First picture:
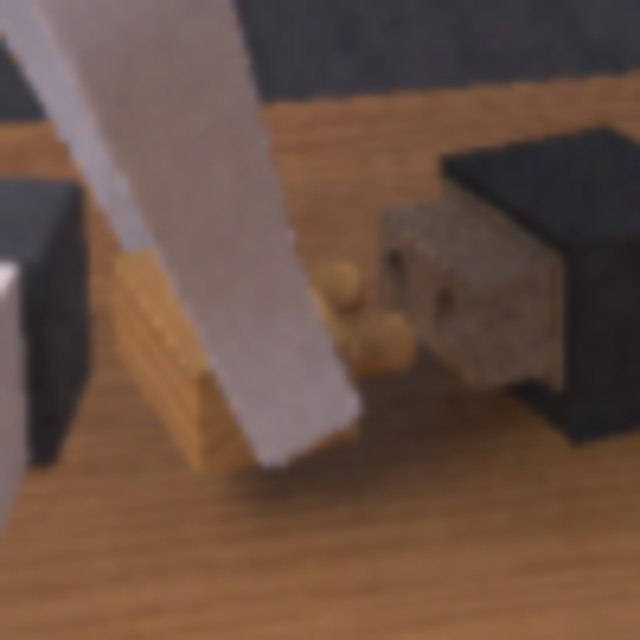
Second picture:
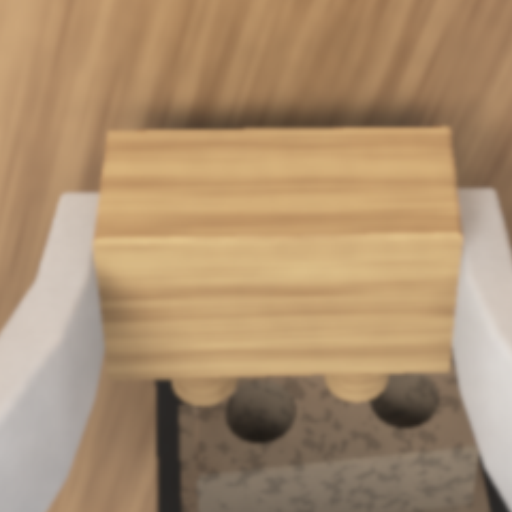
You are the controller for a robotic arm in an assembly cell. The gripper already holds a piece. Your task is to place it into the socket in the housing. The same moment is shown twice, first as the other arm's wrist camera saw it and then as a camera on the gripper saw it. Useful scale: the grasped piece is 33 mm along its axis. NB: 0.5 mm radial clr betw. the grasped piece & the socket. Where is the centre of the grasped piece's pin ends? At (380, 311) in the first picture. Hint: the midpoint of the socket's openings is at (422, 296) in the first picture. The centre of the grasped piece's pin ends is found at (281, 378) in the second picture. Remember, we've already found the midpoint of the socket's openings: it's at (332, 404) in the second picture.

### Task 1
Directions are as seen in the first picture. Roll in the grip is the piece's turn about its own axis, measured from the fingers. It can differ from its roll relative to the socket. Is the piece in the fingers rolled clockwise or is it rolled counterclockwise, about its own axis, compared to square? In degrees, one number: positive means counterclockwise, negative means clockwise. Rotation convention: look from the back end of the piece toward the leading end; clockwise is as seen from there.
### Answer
0
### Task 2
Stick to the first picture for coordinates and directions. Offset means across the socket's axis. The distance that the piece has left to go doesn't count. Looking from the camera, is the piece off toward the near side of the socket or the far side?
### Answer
Near side
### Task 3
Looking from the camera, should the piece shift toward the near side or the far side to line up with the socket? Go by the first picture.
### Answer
Far side
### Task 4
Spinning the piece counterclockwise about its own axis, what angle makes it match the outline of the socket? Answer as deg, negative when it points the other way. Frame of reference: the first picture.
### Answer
5
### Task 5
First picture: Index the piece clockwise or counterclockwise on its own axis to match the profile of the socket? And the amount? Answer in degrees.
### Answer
counterclockwise, 5°
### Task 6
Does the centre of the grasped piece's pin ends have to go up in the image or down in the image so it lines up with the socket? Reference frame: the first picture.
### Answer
up
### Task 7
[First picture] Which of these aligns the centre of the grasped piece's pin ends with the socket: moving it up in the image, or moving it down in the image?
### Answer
up
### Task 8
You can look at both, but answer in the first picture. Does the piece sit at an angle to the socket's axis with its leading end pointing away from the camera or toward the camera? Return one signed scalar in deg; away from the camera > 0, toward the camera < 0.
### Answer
0
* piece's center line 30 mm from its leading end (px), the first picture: (171, 357)
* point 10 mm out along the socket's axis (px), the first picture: (356, 310)
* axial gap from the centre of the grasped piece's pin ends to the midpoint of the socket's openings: 9 mm
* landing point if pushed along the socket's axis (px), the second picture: (281, 424)
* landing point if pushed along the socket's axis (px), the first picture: (440, 299)
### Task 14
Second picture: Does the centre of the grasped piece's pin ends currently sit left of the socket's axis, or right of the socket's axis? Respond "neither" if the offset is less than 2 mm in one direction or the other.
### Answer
left
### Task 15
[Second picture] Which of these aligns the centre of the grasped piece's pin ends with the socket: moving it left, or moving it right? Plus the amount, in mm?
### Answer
right, 6 mm
